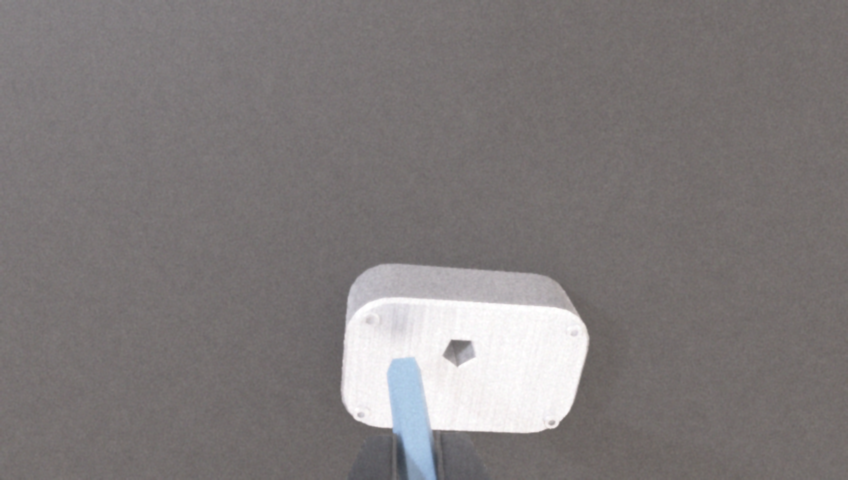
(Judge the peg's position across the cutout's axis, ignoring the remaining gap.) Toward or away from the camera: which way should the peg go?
Away from the camera

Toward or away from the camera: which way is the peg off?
Toward the camera

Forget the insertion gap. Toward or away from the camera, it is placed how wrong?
Too much toward the camera

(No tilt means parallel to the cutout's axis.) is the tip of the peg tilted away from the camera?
no

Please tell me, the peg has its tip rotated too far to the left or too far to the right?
Too far to the left.

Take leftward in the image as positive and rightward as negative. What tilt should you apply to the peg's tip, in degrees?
-2°

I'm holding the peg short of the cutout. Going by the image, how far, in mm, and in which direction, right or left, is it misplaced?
13.9 mm, left

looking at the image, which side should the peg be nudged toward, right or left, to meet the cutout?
right

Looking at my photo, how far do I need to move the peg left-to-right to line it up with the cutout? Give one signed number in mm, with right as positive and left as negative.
+13.9 mm

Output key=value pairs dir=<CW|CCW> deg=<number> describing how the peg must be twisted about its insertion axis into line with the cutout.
dir=CW deg=8
